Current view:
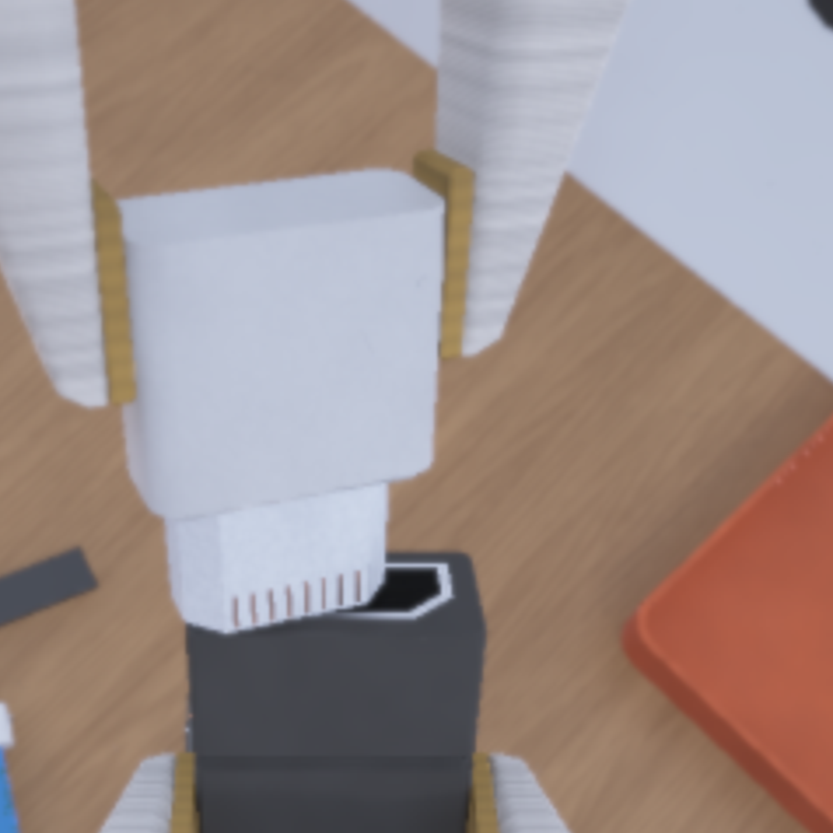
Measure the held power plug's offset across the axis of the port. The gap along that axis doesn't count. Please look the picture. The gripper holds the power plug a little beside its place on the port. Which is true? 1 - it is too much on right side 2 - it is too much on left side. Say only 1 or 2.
2
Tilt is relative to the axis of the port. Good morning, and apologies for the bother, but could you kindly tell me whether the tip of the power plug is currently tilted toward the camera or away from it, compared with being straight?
Away
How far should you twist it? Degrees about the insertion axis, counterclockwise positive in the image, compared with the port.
-20.2
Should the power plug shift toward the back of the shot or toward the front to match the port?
Toward the back
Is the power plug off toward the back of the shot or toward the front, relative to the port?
Toward the front
